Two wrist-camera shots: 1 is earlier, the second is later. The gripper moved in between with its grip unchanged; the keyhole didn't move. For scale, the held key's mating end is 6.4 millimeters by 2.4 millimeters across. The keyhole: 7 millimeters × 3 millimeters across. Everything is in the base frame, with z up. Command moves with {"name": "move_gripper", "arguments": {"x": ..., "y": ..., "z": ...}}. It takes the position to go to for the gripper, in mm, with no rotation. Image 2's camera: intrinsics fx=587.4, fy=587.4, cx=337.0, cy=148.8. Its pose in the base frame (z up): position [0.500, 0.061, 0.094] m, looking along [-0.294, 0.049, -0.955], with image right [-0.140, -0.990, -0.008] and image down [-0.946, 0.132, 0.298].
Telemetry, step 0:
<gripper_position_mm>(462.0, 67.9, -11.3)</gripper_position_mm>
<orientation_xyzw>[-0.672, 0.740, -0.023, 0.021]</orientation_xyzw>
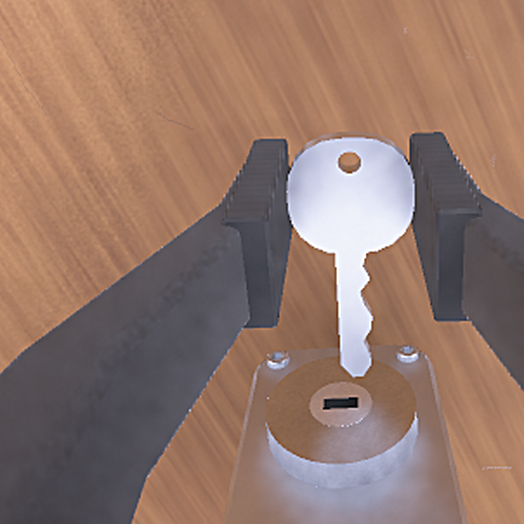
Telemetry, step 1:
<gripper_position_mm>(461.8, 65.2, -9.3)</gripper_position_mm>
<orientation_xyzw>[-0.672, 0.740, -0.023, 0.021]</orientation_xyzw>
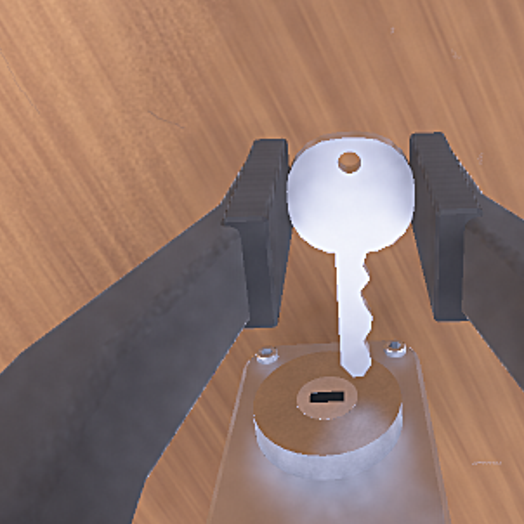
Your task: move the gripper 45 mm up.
{"name": "move_gripper", "arguments": {"x": 461.8, "y": 65.2, "z": 35.7}}
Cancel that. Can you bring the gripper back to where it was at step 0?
{"name": "move_gripper", "arguments": {"x": 462.0, "y": 67.9, "z": -11.3}}
